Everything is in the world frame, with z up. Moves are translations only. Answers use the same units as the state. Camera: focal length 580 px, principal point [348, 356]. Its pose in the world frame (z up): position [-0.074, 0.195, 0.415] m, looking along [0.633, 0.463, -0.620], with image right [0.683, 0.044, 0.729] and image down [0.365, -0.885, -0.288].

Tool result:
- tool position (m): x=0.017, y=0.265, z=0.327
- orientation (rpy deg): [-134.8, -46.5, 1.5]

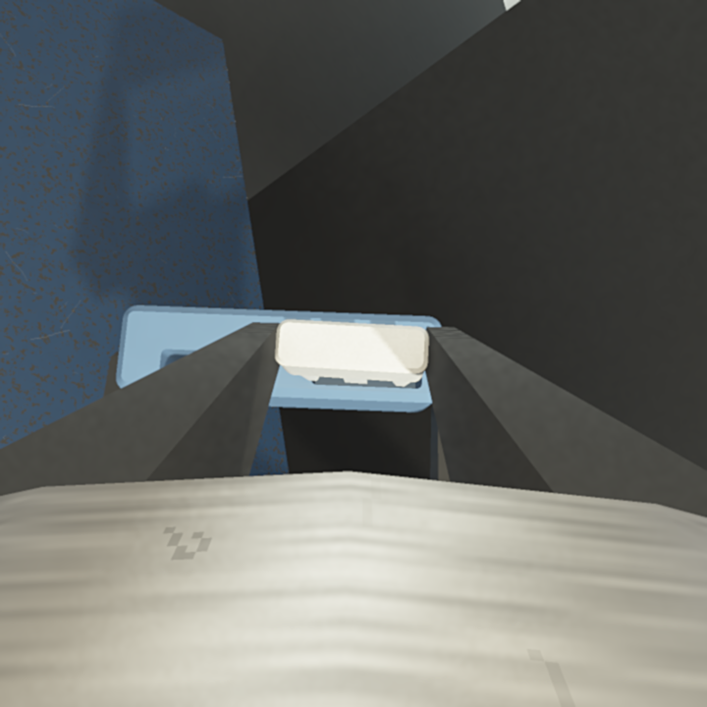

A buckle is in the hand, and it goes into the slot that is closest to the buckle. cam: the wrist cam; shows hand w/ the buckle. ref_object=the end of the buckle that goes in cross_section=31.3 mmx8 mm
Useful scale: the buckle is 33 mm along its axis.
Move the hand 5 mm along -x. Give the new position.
x=0.012, y=0.265, z=0.327

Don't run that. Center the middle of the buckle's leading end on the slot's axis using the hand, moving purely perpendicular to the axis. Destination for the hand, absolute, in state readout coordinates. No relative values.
x=0.019, y=0.265, z=0.329

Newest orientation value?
[-134.8, -46.5, 1.5]
